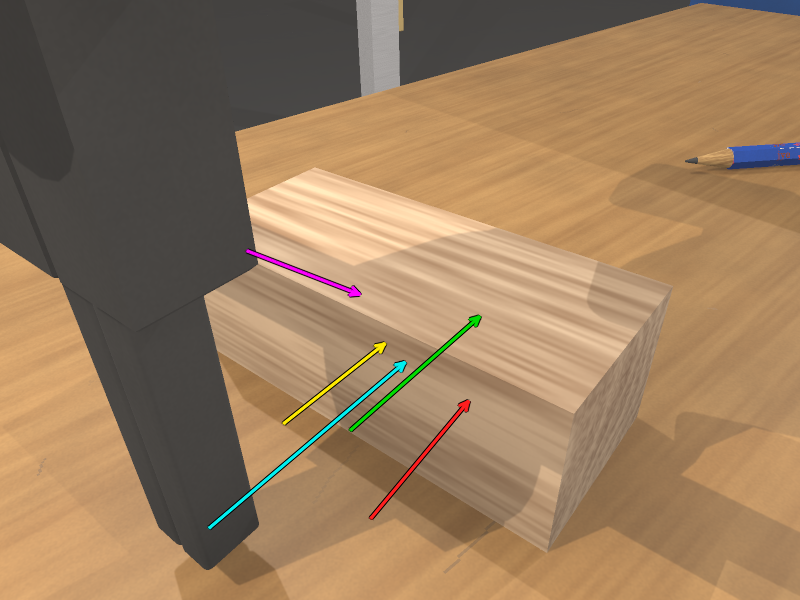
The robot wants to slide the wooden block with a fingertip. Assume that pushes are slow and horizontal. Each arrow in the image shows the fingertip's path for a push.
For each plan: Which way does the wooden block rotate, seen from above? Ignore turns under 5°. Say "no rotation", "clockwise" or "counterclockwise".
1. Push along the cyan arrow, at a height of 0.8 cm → no rotation
